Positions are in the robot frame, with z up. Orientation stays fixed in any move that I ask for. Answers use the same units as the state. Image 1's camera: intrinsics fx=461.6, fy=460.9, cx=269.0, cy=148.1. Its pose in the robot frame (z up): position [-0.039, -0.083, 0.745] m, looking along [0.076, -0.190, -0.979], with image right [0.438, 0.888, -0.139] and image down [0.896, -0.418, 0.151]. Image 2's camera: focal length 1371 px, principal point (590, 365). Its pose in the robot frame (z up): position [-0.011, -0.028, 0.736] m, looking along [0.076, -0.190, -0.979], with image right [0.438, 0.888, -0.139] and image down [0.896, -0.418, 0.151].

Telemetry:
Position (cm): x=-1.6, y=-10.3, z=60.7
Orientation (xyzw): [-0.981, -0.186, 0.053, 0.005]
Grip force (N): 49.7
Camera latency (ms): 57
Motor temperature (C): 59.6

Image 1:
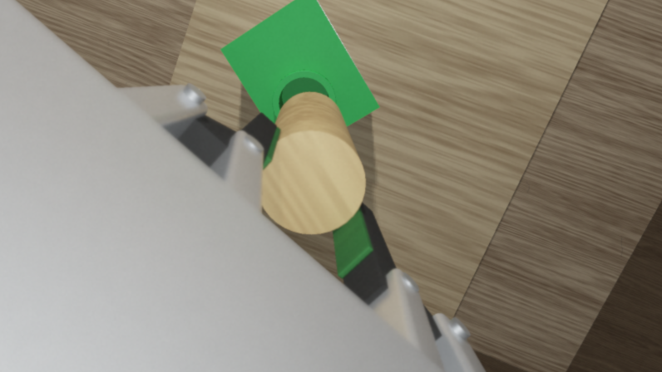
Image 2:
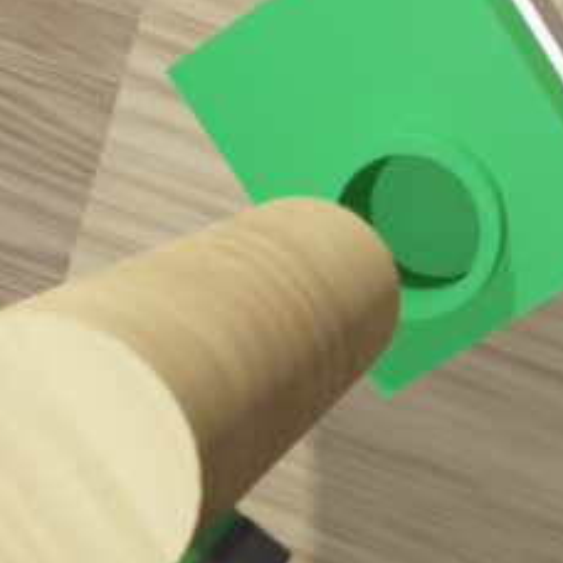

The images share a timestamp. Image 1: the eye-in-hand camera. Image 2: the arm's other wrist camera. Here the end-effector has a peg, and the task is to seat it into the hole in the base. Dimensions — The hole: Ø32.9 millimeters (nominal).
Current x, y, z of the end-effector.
x=-1.6, y=-10.3, z=60.7
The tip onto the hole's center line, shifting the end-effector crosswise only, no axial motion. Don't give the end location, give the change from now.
x=0.0, y=-0.5, z=0.0
